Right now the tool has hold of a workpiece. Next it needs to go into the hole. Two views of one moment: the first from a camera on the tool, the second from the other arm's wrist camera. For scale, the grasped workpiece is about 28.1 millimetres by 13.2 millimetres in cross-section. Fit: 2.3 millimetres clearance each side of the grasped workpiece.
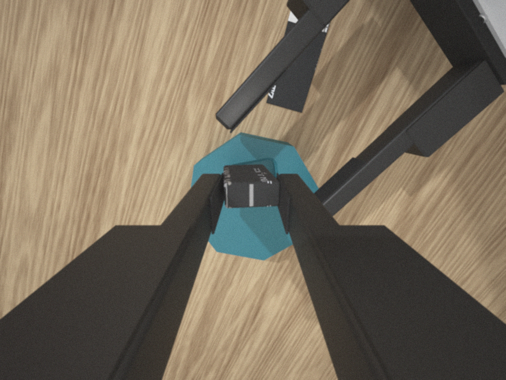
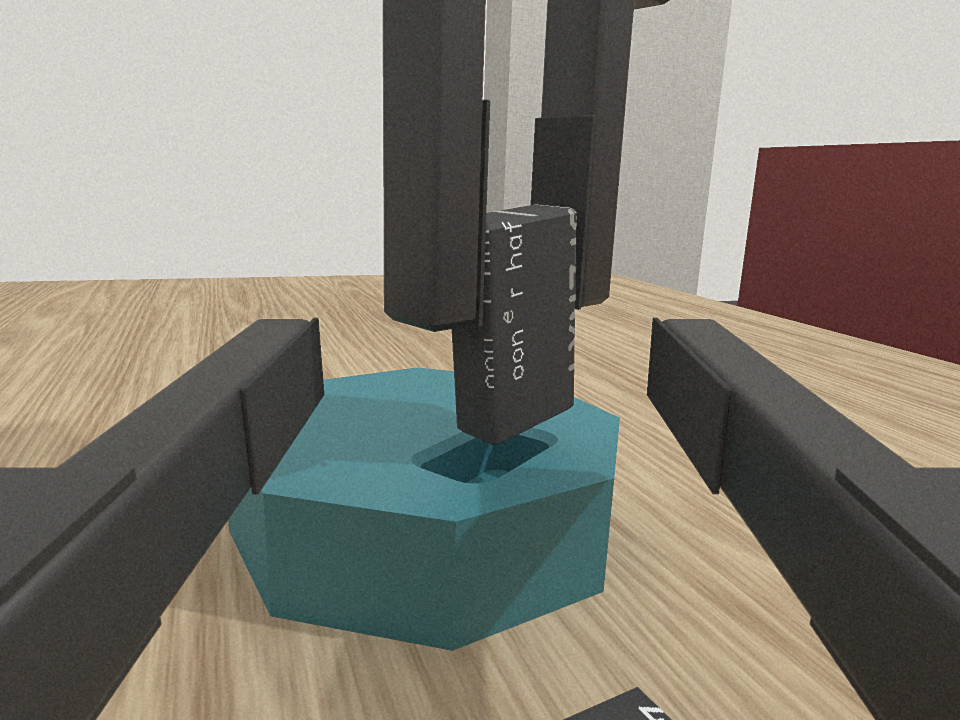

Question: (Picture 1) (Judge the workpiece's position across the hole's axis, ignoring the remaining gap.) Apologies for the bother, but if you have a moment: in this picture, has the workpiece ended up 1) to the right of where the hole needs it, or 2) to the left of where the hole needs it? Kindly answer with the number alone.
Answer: 2
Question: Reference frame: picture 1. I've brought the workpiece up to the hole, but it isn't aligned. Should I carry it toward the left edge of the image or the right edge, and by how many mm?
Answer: The right edge, 6.3 mm
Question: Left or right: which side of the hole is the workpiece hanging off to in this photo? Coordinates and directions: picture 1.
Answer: left
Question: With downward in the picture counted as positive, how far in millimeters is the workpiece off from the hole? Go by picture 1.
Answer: -2.9 mm
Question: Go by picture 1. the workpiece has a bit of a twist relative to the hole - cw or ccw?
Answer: cw
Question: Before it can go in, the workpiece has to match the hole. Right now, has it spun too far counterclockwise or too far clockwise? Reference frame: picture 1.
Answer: clockwise
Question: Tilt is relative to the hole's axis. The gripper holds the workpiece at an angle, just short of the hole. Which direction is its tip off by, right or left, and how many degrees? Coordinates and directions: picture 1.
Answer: Left, 7 degrees
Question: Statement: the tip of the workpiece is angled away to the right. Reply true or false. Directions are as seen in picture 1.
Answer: false
